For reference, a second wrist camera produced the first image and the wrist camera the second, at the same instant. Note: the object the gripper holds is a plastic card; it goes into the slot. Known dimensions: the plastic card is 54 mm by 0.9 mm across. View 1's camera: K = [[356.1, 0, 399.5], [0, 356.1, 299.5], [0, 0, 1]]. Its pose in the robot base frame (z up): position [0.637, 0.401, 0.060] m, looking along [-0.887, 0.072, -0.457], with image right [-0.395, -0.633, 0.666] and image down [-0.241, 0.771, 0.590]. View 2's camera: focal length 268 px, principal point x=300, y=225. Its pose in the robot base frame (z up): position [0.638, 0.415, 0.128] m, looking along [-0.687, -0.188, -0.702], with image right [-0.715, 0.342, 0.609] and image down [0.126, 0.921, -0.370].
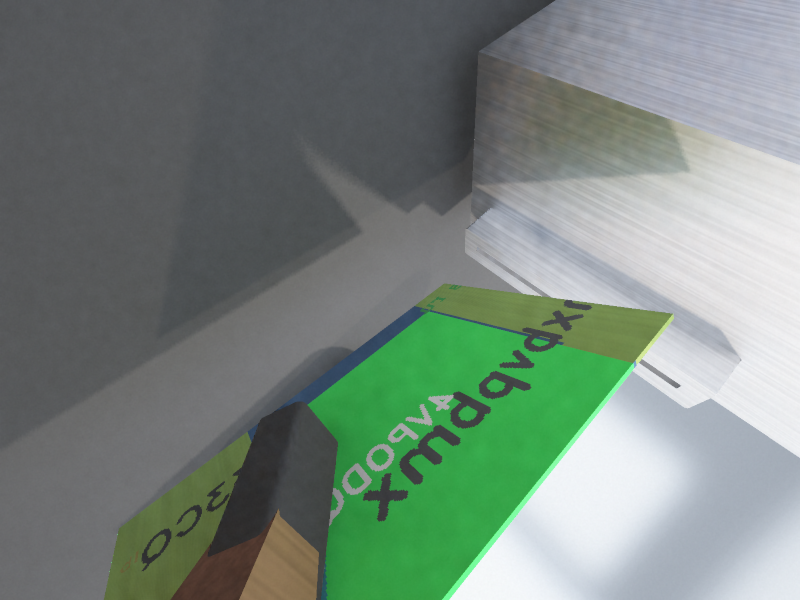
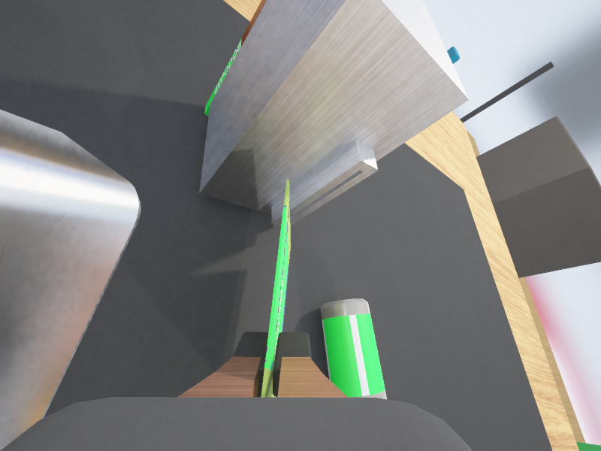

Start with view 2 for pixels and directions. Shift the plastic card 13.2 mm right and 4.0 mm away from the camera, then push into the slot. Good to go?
No. Tilt the plastic card's back end 7 degrees right and 6 degrees away from the camera, pivoting on its tip. Roll it 36 degrees clockwise, as seen from its back end. Then make that move, and guide it straight in.
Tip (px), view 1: x=525, y=295
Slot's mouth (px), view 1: x=563, y=308
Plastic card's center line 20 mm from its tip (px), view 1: x=461, y=351
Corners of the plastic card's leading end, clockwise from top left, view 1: x=448, y=283, x=663, y=311, x=663, y=316, x=449, y=286
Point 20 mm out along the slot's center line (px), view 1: x=509, y=363
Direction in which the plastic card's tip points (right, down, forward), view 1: [0.75, -0.54, 0.38]
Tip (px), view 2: x=289, y=218
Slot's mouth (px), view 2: x=316, y=200
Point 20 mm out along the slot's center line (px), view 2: x=320, y=239
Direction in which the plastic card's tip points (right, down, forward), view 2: [0.07, -0.86, 0.51]
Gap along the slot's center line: 10.6 mm
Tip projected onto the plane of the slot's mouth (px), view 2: x=288, y=198
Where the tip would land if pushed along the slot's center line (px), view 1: x=556, y=265

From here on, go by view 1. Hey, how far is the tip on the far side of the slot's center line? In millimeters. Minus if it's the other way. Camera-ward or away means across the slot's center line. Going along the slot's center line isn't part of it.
-11.4

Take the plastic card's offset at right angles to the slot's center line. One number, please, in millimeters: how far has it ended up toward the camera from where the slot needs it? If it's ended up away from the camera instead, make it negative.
+11.4 mm
